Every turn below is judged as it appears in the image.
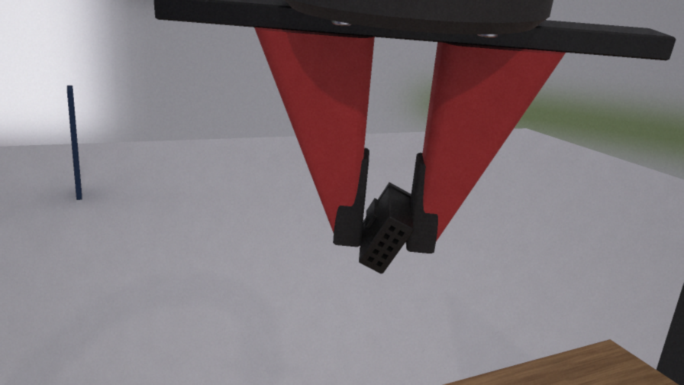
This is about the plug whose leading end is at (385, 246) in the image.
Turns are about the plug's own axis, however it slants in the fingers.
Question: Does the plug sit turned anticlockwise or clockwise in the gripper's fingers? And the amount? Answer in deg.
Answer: 25° clockwise
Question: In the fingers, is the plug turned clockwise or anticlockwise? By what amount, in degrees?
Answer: 25° clockwise
